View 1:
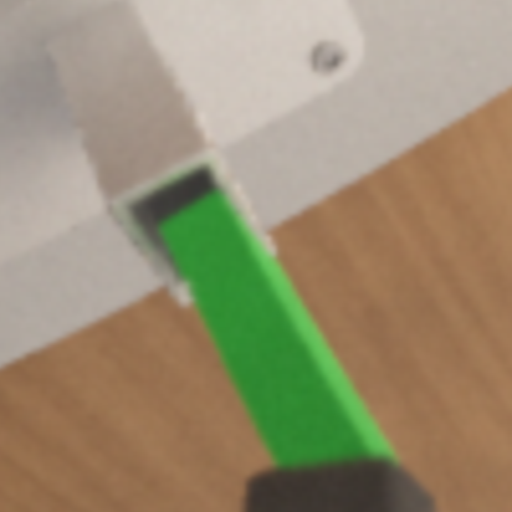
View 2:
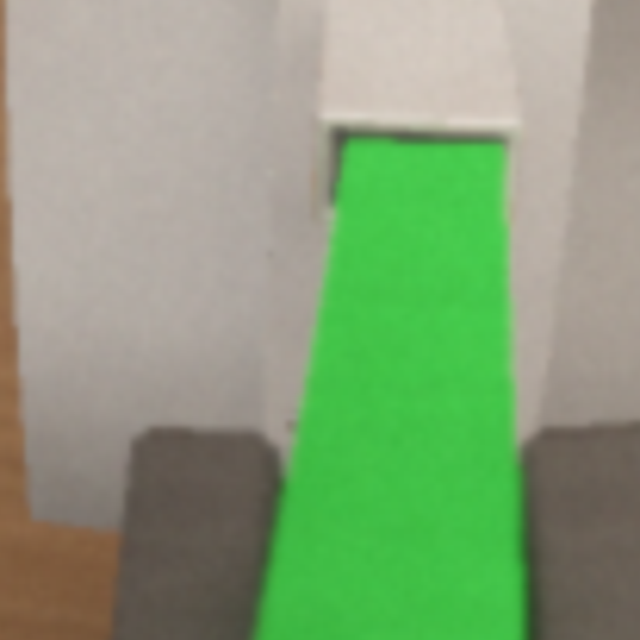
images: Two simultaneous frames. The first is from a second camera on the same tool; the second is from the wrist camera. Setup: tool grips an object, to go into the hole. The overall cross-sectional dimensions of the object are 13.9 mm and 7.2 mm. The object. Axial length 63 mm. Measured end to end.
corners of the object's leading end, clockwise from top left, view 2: x=355, y=144, x=496, y=145, x=495, y=201, x=356, y=200
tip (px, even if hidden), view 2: x=425, y=174
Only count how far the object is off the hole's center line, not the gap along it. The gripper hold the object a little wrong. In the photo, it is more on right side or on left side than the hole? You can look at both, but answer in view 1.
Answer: Right side
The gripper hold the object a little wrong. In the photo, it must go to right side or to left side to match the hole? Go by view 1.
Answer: Left side
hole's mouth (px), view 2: x=416, y=177
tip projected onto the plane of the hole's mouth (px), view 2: x=425, y=162
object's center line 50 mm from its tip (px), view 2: x=399, y=564
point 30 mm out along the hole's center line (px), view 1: x=308, y=446
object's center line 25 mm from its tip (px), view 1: x=309, y=410
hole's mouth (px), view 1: x=196, y=233
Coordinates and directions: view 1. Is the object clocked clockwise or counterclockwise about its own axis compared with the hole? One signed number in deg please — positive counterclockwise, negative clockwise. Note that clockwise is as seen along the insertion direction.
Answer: 4
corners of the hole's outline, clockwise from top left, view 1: x=127, y=209, x=204, y=167, x=260, y=255, x=189, y=294
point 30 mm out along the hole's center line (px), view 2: x=424, y=375
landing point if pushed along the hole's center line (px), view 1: x=212, y=230
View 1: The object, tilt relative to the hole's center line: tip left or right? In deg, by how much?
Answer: 0°
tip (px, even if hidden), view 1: x=219, y=243
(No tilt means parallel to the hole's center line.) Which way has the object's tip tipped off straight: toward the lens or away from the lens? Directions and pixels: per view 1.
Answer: Away from the lens, by 3°.
